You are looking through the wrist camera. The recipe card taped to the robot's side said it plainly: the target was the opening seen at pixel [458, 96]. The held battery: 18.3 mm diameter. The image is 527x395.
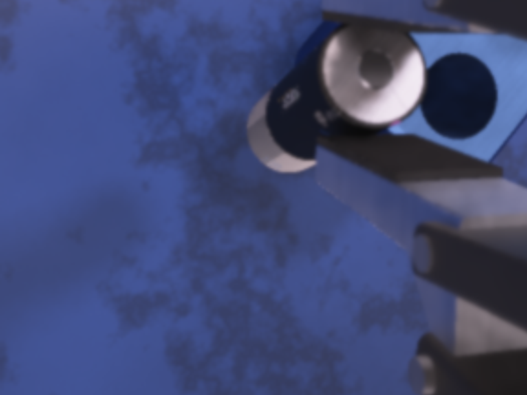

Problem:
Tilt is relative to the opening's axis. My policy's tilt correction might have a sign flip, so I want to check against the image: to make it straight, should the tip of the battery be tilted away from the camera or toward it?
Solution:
The tip should be tilted toward the camera.
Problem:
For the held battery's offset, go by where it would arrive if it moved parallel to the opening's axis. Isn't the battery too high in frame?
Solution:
No
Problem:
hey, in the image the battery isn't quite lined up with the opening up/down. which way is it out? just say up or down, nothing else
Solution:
down
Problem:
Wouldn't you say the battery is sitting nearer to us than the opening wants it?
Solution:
Yes
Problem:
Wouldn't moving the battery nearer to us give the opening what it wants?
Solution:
No
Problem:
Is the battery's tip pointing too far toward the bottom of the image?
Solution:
Yes
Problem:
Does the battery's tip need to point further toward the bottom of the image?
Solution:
No
